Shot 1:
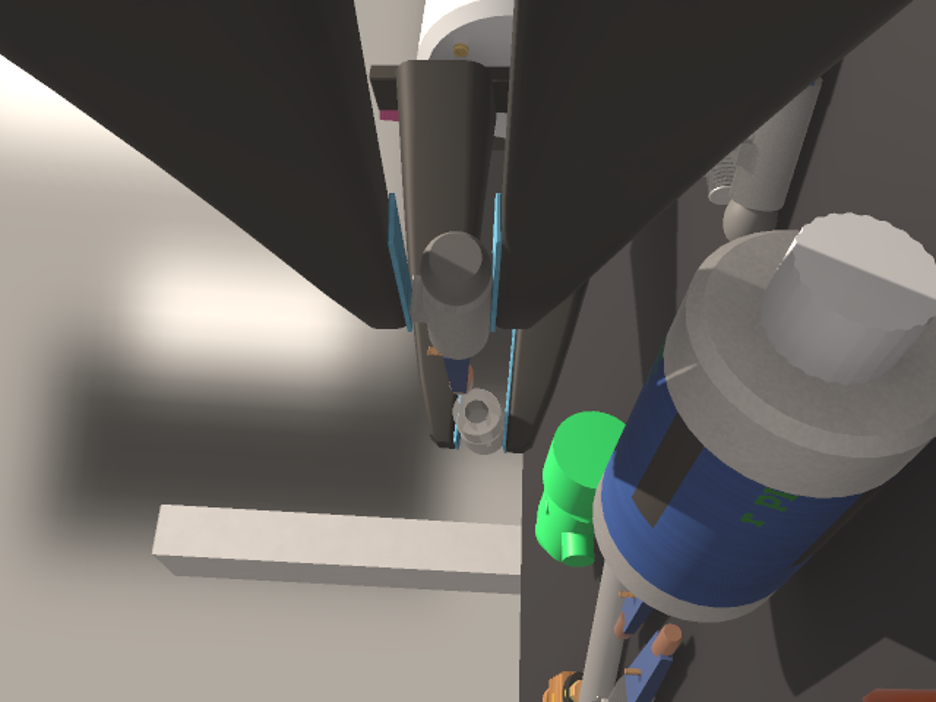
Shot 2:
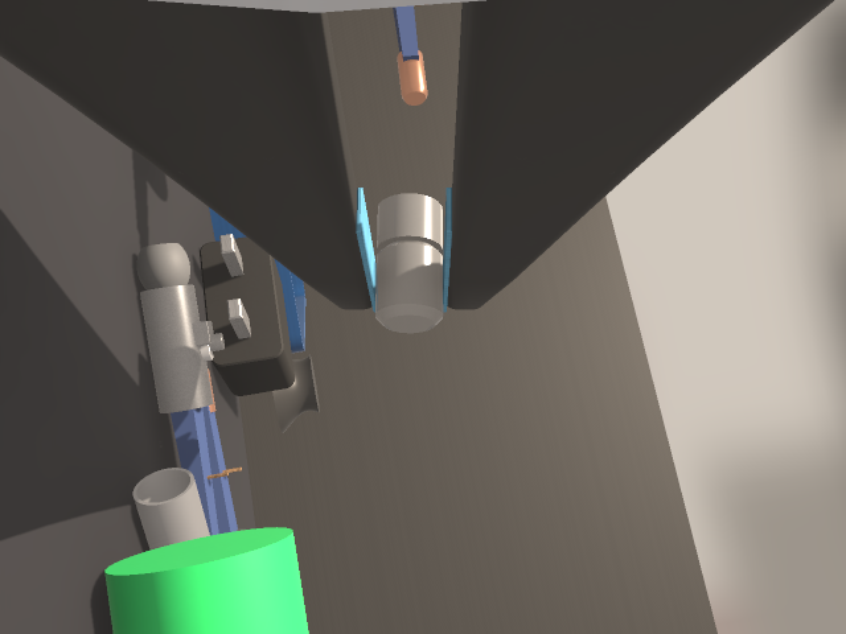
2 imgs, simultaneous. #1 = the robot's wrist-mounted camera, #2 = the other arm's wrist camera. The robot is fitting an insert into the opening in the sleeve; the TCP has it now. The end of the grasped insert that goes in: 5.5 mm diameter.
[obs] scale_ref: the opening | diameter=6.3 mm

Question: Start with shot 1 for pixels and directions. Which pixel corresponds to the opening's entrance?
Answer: (476, 411)
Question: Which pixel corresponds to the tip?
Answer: (461, 384)
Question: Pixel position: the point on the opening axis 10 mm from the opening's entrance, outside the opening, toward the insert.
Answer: (472, 400)
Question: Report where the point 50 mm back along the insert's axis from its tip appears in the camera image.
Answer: (458, 316)
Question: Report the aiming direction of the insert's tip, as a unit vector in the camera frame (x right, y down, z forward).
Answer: [0.00, 0.27, 0.96]
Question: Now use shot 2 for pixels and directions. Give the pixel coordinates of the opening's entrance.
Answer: (410, 209)
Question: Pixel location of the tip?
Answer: (415, 98)
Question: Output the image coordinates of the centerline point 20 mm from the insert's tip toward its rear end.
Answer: (405, 25)
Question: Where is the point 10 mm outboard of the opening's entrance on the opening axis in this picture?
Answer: (410, 165)
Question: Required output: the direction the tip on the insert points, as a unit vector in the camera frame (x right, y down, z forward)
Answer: [0.11, 0.91, -0.40]
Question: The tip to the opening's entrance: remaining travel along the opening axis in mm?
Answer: 26.7 mm
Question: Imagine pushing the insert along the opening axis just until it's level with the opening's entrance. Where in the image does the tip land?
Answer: (414, 212)
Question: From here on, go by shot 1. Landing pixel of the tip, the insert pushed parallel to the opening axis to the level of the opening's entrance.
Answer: (473, 415)
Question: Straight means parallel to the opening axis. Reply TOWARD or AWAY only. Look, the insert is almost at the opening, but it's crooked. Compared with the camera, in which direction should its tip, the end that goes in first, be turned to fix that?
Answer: TOWARD
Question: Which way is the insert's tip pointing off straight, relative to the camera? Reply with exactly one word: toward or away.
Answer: away
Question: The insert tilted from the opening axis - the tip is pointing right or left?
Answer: left
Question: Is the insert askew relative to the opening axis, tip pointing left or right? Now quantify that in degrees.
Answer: left, 4°
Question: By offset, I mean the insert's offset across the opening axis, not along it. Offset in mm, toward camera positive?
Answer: 0.6 mm
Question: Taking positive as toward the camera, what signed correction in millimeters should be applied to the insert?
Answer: -0.6 mm
